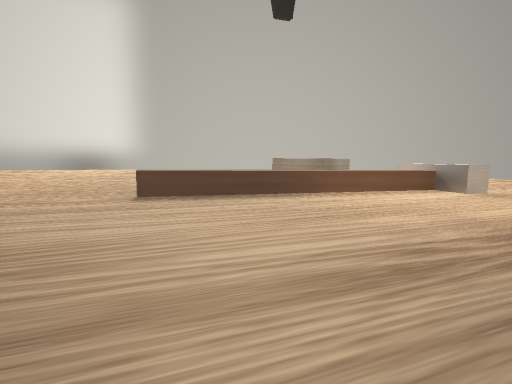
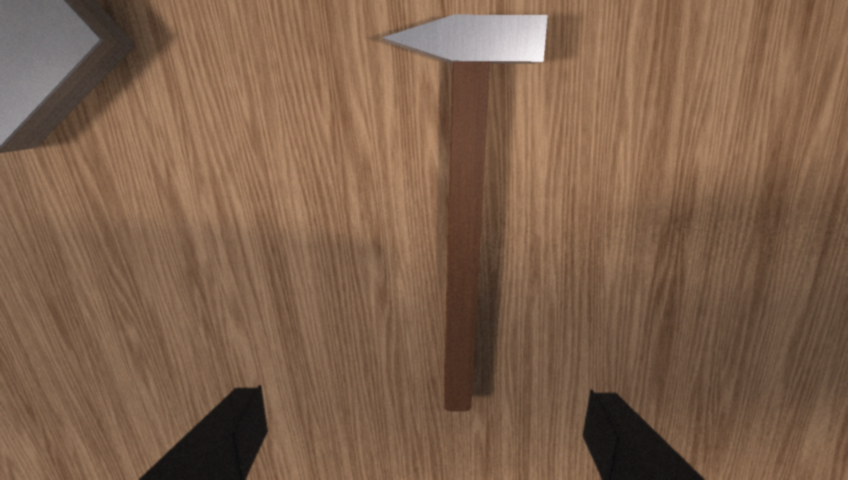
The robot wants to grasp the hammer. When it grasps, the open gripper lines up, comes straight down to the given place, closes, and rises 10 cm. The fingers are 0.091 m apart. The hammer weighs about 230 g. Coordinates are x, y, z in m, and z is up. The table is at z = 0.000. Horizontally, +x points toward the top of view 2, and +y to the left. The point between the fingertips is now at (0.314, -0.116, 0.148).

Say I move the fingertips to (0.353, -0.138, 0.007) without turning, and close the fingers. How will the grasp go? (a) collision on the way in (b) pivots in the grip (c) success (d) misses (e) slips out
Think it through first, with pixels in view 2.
Open fingertips: (385, 178) and (545, 180)
Their height above the table: 0.007 m
Way in: clear.
The fingers overlap it by 0.008 m from their tips.
Width at the pads: 0.017 m
Once gripped, the pads press on it head-on.
Weight: about 230 g
Center of mass: (474, 79), 0.053 m horizontally from the middle of where it's gripped
The pads can hold that.
Answer: c

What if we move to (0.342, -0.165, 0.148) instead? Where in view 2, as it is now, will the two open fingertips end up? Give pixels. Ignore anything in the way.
(441, 324) and (790, 328)

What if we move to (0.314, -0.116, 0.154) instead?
(257, 424) and (593, 428)

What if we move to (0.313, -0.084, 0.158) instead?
(133, 438) and (478, 443)
